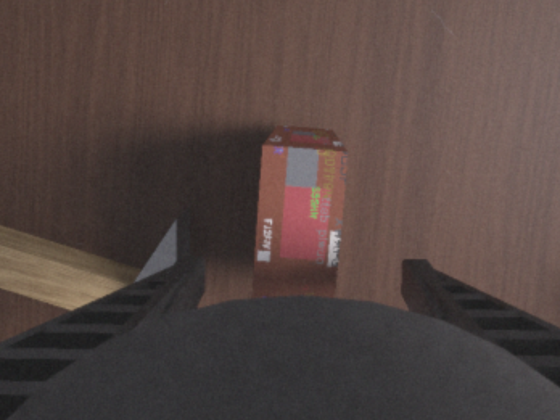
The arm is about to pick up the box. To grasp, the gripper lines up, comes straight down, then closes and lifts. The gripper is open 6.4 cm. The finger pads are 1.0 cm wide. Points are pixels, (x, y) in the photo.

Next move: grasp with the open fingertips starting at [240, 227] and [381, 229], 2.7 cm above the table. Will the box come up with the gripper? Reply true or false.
true
